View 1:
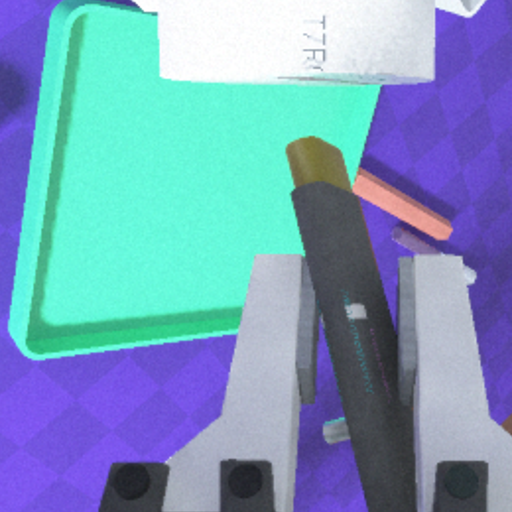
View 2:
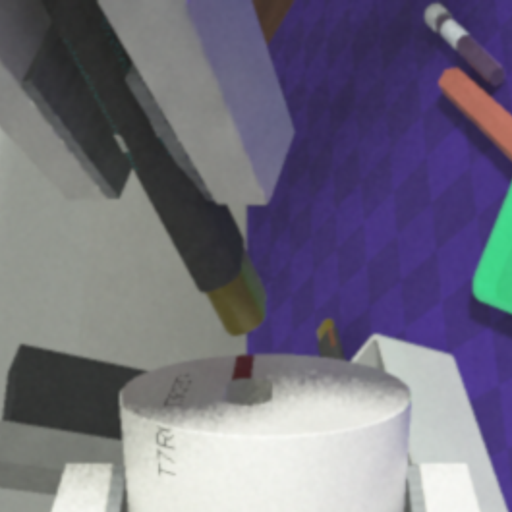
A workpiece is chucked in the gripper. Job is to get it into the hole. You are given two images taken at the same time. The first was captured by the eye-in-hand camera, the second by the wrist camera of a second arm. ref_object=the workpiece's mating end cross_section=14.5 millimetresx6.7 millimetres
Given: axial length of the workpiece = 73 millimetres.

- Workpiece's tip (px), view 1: (313, 149)
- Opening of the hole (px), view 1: (307, 78)
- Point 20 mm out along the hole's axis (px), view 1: (308, 193)
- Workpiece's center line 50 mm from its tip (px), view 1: (386, 428)
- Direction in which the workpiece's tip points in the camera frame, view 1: [-0.25, -0.93, 0.26]
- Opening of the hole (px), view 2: (248, 391)
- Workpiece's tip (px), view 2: (247, 313)
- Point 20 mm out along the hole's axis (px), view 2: (246, 265)
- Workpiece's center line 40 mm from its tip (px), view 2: (116, 55)
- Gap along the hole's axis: 12.3 mm
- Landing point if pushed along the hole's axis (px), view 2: (248, 387)
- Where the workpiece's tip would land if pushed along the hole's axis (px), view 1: (313, 79)
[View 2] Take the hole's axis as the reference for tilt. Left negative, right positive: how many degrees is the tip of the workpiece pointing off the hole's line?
25°
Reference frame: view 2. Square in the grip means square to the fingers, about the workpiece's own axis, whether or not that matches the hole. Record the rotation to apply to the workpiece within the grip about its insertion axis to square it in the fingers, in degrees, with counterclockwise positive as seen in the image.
-25°
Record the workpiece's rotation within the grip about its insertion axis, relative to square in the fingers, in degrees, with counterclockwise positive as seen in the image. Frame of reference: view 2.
+25°
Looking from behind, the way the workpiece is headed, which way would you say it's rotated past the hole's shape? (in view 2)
Clockwise.
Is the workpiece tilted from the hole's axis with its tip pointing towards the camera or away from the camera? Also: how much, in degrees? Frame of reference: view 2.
Away, 14°
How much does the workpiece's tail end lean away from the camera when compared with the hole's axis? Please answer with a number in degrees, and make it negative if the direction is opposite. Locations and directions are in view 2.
-14
